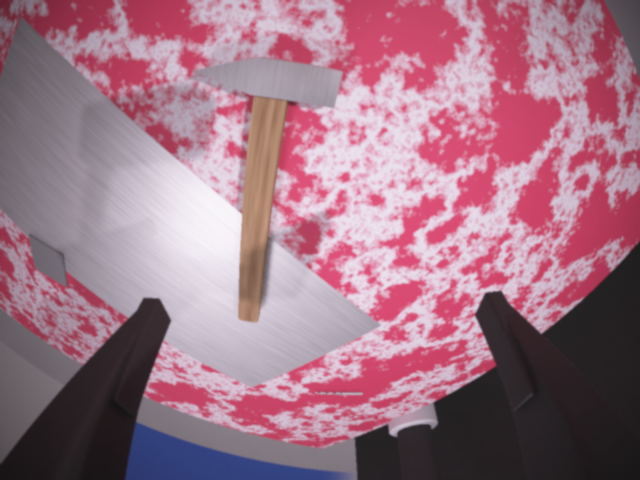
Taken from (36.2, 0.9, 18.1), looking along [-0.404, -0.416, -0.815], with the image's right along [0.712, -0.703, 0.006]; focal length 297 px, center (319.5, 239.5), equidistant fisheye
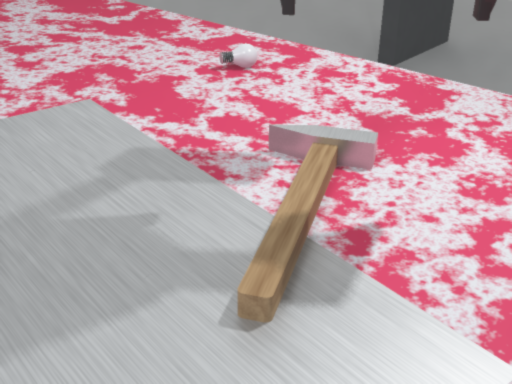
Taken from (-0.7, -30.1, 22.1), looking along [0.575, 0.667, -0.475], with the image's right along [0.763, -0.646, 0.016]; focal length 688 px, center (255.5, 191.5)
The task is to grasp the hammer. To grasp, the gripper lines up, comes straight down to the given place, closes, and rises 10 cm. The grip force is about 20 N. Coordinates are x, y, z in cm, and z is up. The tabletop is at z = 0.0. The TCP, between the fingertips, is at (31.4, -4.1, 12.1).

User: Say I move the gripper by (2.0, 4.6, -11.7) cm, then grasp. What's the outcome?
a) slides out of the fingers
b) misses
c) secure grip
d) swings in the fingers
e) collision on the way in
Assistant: c

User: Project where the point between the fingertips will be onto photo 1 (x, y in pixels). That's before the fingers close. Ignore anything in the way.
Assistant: (288, 94)

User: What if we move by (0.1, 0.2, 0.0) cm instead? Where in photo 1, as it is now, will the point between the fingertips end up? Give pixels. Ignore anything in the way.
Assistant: (321, 308)

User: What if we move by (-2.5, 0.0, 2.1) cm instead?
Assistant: (264, 399)
